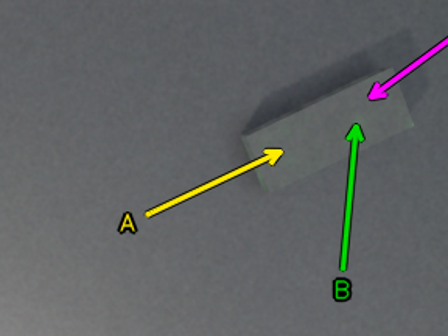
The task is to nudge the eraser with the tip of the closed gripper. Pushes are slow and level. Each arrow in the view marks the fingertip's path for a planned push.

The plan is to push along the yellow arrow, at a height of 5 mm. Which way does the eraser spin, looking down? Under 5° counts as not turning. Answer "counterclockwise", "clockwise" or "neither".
neither
